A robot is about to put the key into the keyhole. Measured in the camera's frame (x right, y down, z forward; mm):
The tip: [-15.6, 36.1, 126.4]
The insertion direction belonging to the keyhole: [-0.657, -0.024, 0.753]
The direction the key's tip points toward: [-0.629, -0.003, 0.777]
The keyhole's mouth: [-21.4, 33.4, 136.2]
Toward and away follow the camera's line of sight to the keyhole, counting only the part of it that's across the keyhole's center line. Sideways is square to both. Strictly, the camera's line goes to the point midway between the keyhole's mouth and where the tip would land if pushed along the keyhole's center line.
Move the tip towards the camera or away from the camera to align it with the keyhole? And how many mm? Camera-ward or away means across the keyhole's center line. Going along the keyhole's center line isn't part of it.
away, 1 mm
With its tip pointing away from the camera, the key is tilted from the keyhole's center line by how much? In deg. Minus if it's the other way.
2
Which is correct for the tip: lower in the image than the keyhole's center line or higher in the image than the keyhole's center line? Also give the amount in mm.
lower, 3 mm
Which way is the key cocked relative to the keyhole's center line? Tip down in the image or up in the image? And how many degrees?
0°
